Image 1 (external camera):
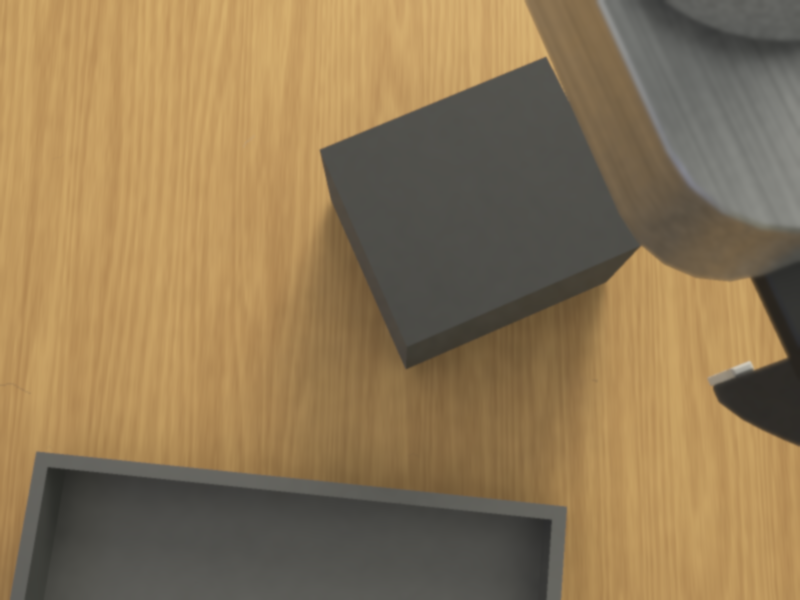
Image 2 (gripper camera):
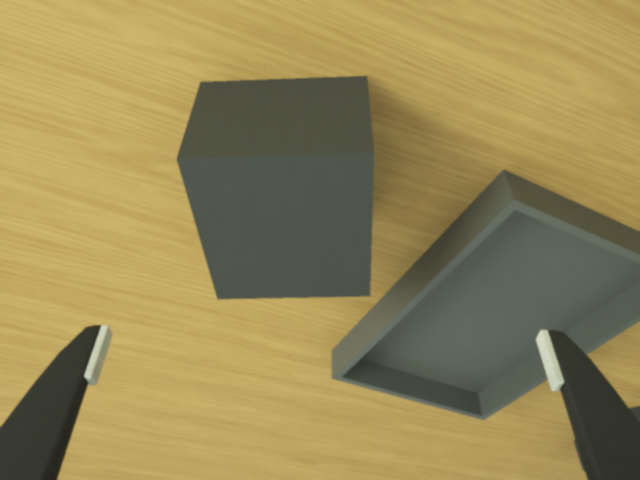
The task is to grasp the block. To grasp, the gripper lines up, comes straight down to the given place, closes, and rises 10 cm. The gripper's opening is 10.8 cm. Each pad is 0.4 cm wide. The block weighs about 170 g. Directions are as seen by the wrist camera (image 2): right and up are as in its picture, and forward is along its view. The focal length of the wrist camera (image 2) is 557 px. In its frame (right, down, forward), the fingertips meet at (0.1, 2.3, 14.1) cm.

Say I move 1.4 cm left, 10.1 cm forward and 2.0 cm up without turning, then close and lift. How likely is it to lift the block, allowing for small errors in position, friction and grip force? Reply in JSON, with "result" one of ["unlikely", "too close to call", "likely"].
{"result": "too close to call"}

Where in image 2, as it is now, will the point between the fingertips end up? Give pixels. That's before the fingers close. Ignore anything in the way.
(290, 247)

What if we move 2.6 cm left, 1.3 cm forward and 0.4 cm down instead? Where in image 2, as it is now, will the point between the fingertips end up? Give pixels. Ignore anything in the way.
(231, 336)

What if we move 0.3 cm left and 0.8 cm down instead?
(311, 364)

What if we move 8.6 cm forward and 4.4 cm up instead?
(322, 188)

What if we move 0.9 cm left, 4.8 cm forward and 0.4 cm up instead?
(296, 296)
